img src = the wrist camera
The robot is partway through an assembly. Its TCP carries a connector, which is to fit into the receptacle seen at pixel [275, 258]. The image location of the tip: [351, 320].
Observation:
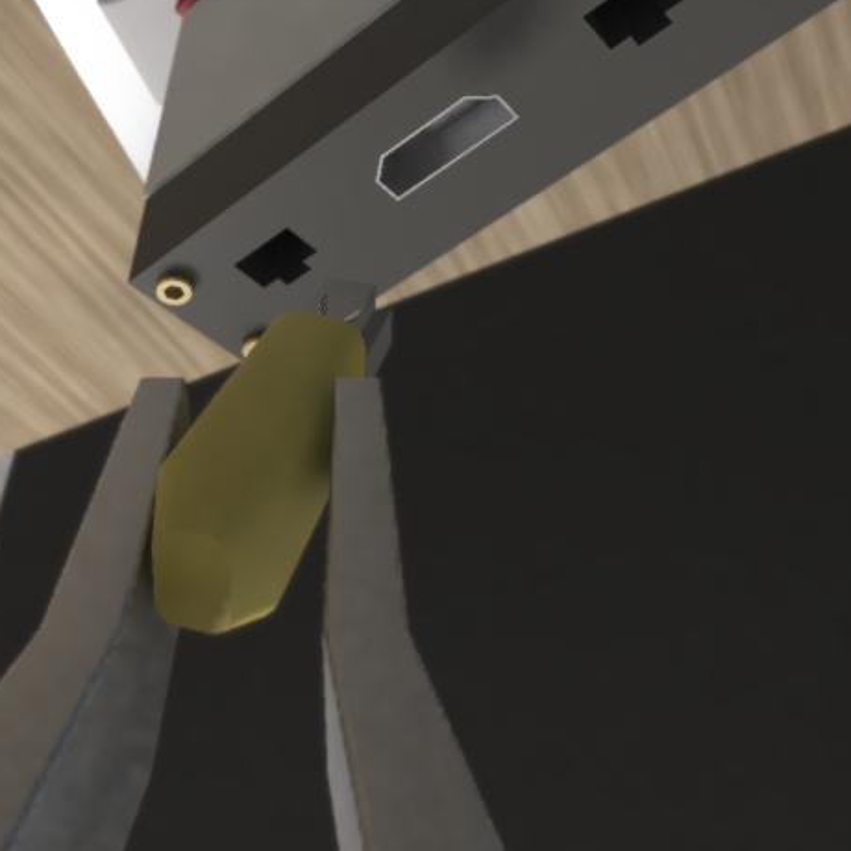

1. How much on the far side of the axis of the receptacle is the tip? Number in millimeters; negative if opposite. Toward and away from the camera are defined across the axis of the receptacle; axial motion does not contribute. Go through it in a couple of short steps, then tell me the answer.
Tip at [351, 320], receptacle at [275, 258]
Gap along the axis ≈ 27.4 mm
Pushed straight in, it lands at [347, 190]
Its miss has a component of 69.0 px nearer to the camera
Scale that way ≈ 4.77 px/mm
Offset = 69.0 / 4.77 = 14.5 mm
So: -14.5

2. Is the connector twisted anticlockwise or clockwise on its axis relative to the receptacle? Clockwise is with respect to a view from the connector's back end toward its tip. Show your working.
Across its tip, its midline runs from [319, 316] to [383, 325]
Matched to the receptacle, that would run from [331, 294] to [371, 346]
So it's rolled about 50° anticlockwise
So: Anticlockwise

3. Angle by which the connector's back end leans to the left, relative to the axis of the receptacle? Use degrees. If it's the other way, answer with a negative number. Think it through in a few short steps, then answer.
Tip at [351, 320]
50 mm back along its center line: [196, 573]
If it were straight, that would be at [364, 717]
The difference has a component of 168.2 px to the left
At about 11.21 px/mm, that's 168.2 / 11.21 = 15.0 mm
Its back end leans asin(15.0 / 50) = 17° that way, so its tip points to the right
So: +17

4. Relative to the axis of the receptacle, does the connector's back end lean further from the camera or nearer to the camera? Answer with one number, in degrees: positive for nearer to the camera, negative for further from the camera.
+20
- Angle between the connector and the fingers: 18°
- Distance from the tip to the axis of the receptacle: 18.3 mm
